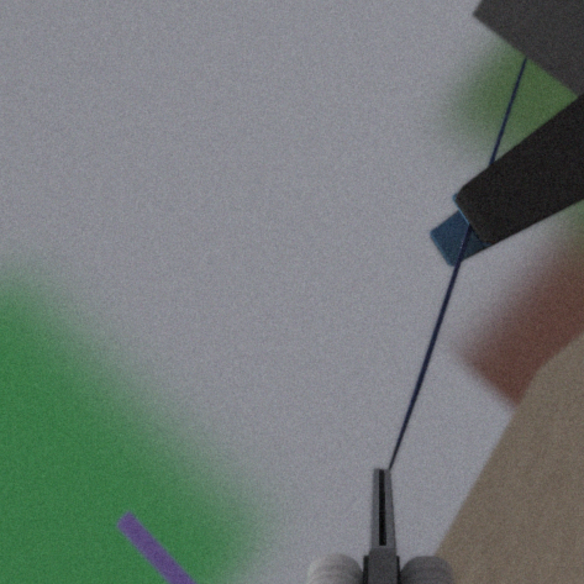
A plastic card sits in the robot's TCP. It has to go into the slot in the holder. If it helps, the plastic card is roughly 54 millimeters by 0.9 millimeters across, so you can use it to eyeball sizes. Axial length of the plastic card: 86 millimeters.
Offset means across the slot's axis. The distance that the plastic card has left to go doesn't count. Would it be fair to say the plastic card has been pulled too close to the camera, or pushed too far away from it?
pulled

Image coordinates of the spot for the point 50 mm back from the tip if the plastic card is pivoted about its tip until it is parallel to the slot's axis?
(402, 185)

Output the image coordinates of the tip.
(402, 433)

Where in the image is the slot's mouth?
(382, 500)

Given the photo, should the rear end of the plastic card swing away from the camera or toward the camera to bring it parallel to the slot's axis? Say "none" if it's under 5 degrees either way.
toward

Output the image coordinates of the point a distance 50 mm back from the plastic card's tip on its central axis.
(467, 234)

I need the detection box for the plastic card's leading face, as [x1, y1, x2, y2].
[388, 387, 420, 468]

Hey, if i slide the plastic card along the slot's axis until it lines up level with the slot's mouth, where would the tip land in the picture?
(402, 504)

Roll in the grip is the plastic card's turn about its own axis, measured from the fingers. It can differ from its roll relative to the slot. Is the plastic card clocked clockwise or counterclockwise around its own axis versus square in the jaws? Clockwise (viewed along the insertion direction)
clockwise

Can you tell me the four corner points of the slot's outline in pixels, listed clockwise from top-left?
(378, 470), (384, 470), (386, 543), (378, 543)

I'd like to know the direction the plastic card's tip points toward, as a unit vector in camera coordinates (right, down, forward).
[-0.35, 0.73, -0.59]

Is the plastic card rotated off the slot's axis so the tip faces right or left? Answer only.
left

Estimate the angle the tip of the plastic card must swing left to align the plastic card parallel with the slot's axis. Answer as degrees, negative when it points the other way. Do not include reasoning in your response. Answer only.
-19
